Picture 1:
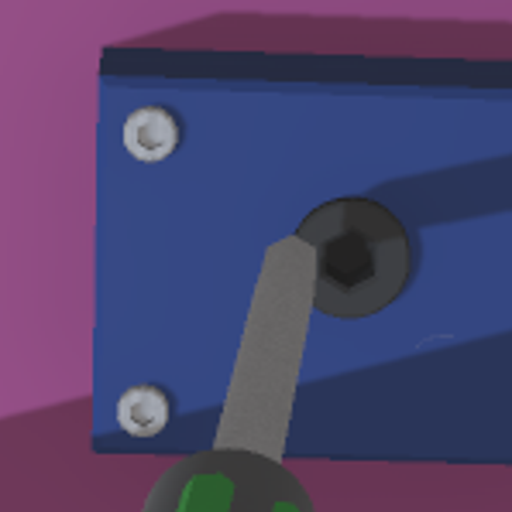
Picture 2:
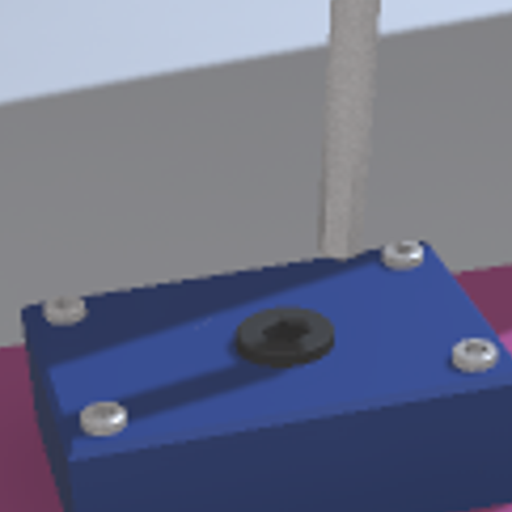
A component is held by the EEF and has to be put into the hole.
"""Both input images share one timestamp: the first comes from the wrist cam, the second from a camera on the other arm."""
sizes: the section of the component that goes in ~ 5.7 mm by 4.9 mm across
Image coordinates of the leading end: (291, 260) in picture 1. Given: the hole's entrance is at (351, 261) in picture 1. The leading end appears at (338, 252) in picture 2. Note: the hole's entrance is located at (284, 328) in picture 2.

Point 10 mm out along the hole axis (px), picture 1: (357, 285)
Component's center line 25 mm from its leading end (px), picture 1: (273, 341)
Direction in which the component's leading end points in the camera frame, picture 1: [0.09, -0.46, 0.88]
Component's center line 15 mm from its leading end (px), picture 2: (346, 131)
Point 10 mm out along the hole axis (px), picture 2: (281, 256)
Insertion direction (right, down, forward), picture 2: [0.06, 0.77, 0.63]
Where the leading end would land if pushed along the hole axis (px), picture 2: (340, 328)
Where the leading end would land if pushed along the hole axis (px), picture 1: (287, 236)
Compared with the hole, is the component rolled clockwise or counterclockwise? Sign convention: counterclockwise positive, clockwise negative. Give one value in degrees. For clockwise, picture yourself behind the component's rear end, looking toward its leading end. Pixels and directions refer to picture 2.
+2
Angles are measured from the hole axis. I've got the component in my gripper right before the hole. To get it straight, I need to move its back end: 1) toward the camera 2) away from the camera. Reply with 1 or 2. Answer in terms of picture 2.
1
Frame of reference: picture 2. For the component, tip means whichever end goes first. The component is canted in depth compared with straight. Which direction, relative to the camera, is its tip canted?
Toward the camera
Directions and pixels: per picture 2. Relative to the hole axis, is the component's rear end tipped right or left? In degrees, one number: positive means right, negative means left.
+5
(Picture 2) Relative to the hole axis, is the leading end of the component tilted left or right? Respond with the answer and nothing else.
Left
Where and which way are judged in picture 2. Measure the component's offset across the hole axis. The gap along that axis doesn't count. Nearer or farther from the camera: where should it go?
farther
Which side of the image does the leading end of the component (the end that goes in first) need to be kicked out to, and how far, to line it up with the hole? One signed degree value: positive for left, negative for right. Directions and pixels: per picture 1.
6°
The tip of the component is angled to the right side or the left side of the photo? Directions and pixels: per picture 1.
It is angled to the right side.
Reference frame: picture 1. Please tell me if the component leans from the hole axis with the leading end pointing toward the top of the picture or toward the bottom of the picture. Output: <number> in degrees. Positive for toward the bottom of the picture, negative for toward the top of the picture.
-3
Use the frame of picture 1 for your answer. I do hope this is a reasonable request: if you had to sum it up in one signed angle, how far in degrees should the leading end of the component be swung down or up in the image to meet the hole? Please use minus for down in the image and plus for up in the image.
-3°
